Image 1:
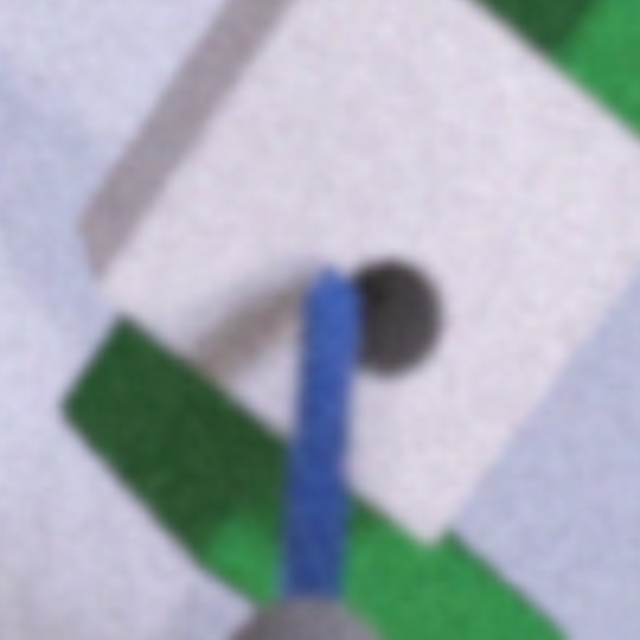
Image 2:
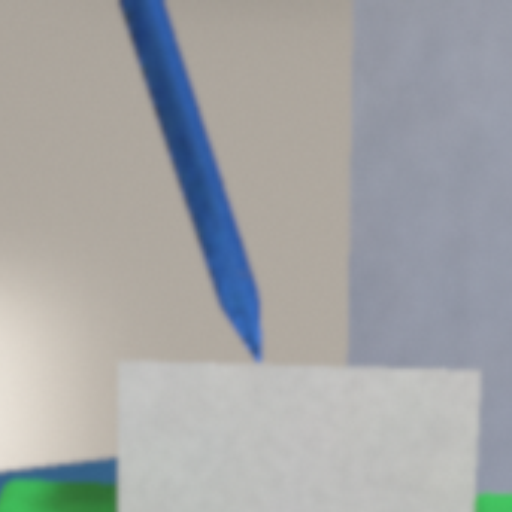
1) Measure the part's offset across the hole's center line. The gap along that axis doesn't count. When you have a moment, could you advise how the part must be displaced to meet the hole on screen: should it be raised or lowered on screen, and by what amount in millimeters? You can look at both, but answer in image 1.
Lowered, 2.4 mm

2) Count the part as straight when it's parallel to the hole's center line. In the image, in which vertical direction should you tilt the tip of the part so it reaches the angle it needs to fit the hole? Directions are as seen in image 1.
Down

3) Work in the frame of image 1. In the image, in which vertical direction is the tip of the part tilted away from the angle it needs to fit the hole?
Up

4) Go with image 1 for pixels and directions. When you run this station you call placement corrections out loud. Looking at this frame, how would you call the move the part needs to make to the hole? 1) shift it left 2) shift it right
2

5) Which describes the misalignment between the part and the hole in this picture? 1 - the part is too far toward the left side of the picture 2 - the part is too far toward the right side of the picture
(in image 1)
1

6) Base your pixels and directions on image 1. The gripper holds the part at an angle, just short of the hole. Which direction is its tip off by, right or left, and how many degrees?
Right, 6 degrees
